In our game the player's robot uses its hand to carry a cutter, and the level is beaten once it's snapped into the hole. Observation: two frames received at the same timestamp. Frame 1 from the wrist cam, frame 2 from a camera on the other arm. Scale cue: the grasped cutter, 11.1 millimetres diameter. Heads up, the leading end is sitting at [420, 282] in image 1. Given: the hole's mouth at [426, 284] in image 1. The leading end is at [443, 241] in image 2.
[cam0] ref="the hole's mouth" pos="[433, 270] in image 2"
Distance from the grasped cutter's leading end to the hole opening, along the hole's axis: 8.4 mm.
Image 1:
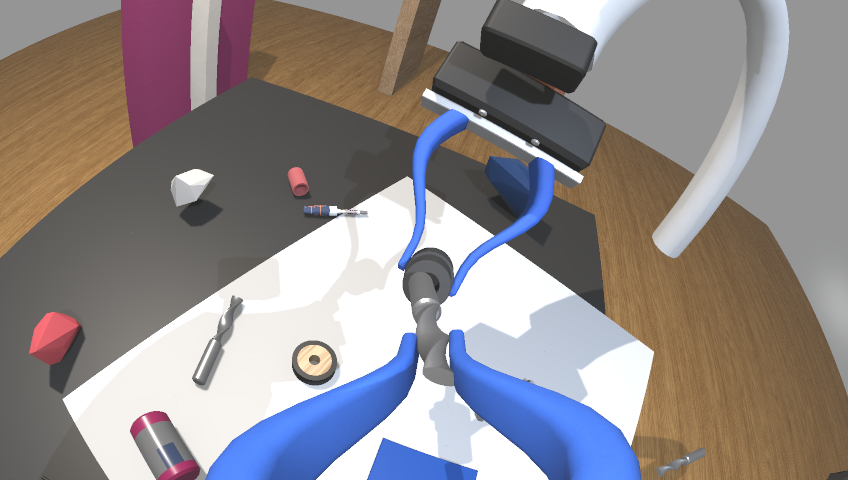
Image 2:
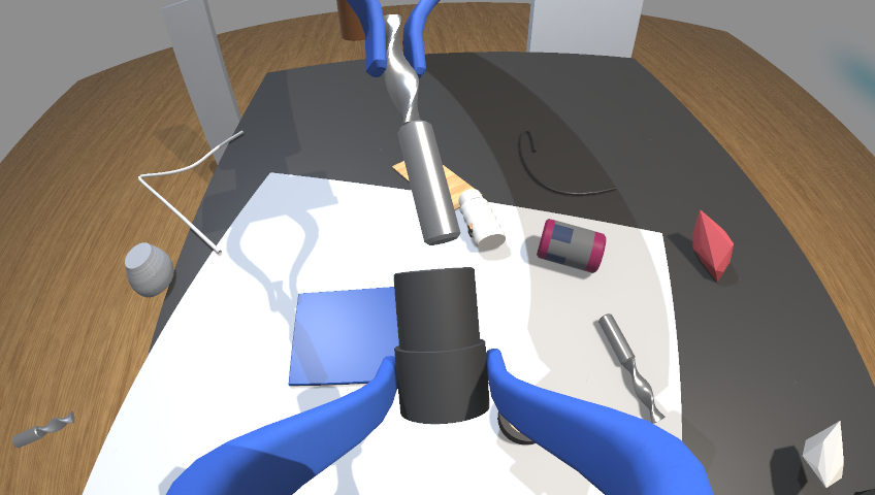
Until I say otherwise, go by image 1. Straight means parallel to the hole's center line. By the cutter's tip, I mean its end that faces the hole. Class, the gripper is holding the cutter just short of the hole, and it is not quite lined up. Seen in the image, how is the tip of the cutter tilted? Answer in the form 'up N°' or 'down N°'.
up 5.7°
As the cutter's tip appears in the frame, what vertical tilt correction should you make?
Tip tilted down
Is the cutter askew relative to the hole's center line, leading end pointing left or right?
Left
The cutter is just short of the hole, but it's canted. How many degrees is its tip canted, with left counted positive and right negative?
+7.7°
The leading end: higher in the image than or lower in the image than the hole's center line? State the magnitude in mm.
Higher, 2.8 mm
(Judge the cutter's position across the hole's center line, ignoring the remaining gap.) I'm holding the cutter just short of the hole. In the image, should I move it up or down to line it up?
down
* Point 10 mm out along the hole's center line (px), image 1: [425, 289]
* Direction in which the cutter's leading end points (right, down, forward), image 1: [-0.08, -0.19, 0.98]
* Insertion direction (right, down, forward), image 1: [0.06, -0.10, 0.99]
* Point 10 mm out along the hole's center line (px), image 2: [431, 237]
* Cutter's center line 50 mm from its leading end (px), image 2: [405, 94]
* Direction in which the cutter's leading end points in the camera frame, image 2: [0.24, 0.96, -0.13]
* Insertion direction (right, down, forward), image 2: [0.08, 0.99, -0.10]
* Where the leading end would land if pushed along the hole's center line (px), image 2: [445, 269]
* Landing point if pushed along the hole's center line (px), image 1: [421, 279]
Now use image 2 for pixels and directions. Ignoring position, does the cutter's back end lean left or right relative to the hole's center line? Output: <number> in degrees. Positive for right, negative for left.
-9.4
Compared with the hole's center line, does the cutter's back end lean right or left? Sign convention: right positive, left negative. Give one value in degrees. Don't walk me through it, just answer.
-9.4
